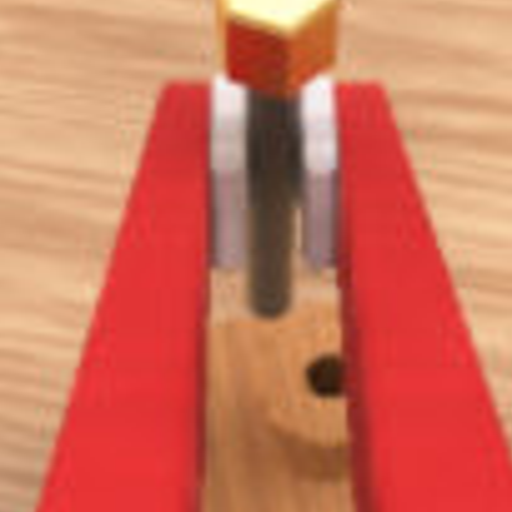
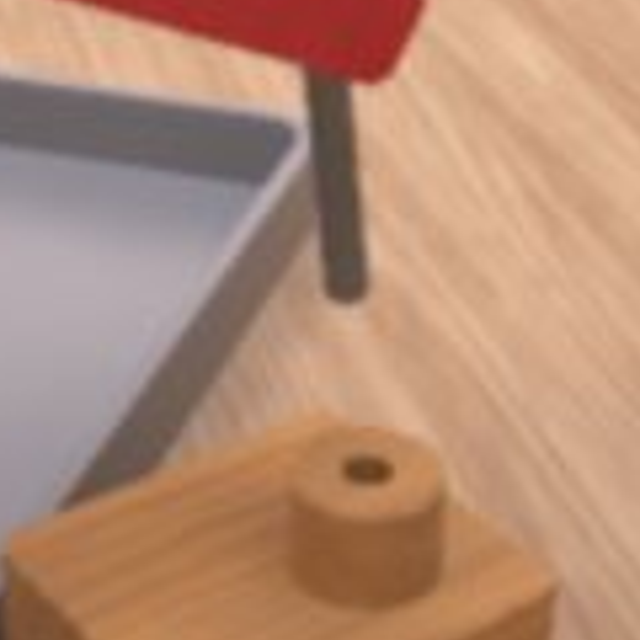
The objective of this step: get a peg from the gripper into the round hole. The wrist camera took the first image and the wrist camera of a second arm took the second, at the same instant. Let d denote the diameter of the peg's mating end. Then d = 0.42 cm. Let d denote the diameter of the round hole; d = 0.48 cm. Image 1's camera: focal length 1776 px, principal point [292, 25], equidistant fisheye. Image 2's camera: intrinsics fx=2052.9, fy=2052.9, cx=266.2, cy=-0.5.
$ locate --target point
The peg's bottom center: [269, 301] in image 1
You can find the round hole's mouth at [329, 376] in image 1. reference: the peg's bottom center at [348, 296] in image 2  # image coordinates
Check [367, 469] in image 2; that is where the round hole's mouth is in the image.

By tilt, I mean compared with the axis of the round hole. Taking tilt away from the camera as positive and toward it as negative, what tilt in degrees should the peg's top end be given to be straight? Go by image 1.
+7°
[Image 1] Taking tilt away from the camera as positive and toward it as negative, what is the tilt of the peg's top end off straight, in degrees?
-7°
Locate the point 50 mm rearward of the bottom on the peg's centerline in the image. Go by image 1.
[275, 28]
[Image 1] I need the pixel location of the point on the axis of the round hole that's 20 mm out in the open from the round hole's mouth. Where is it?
[338, 278]
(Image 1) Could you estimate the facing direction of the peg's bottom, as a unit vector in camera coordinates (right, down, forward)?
[-0.02, 0.50, 0.86]
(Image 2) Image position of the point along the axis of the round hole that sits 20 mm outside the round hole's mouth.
[375, 273]
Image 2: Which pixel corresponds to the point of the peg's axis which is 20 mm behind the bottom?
[329, 100]
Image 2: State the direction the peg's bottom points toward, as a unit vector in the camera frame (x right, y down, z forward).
[0.10, 0.91, 0.41]
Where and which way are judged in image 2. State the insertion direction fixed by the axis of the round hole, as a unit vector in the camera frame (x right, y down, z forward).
[-0.01, 0.93, 0.36]
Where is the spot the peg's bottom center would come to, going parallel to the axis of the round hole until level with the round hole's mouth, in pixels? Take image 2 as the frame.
[343, 433]
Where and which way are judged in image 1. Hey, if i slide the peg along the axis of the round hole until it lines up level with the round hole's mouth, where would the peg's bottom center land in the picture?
[268, 369]
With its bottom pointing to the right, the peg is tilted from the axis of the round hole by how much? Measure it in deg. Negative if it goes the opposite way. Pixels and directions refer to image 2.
+6
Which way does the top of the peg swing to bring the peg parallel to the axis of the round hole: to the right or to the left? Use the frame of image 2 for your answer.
Right
